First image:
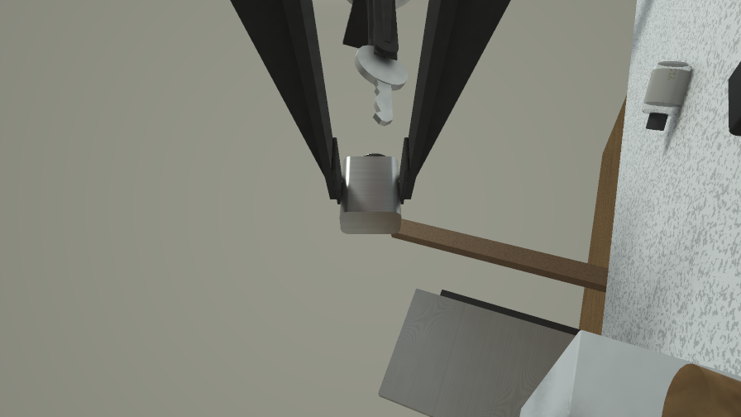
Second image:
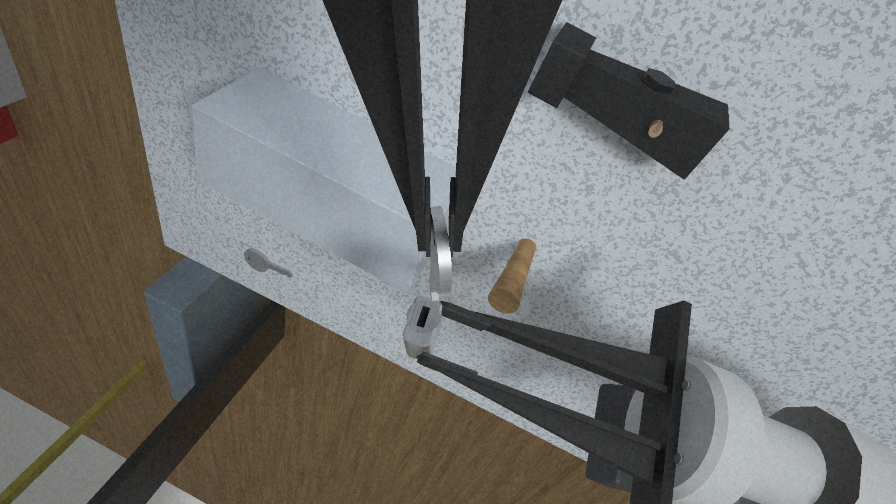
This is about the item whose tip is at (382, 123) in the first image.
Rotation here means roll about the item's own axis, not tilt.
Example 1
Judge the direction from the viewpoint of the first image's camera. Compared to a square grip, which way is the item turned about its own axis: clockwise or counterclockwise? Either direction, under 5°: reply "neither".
Clockwise
